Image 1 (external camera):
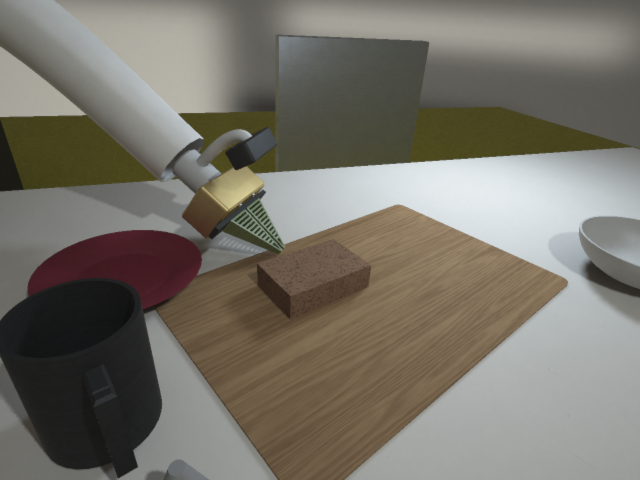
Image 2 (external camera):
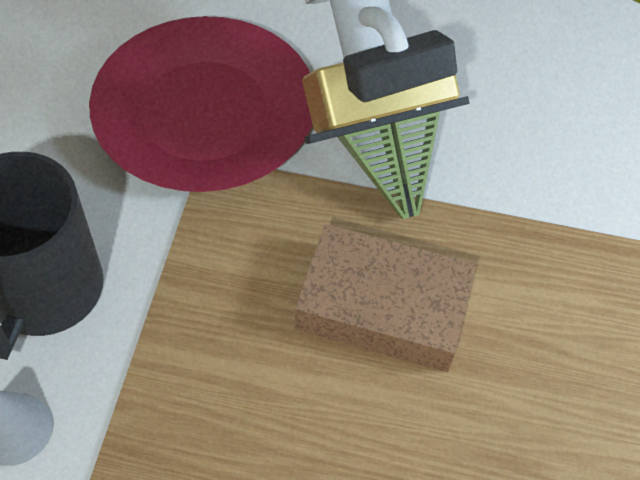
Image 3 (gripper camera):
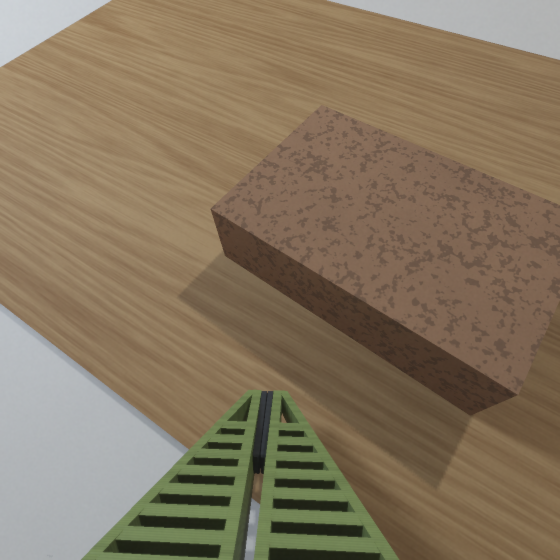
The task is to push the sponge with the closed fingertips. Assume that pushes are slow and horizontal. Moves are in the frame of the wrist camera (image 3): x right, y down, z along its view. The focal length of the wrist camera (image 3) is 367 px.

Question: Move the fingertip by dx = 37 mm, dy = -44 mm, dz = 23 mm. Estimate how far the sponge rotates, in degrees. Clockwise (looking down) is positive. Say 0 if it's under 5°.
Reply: 0

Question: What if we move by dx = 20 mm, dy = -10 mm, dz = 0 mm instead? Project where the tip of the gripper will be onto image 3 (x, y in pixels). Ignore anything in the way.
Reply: (332, 366)
